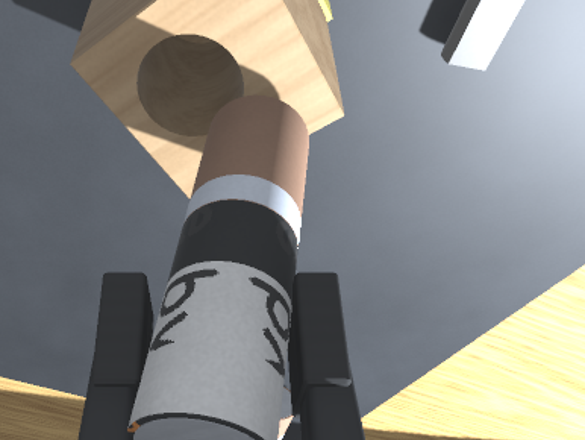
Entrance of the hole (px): (190, 89)

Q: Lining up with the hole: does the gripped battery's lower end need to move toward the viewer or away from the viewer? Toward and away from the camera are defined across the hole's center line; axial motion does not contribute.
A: Toward

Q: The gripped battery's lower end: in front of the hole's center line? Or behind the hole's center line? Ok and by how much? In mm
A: 8.4 mm behind
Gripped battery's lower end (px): (258, 141)
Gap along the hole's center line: 4.4 mm
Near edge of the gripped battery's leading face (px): (262, 94)

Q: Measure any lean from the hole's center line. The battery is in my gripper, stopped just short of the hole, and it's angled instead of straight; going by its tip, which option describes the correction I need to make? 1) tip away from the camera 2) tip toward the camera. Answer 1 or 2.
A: 1

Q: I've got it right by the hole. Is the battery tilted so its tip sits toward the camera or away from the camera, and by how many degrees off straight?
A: Tip toward the camera, 2°
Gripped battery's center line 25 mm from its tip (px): (242, 225)
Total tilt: 8°
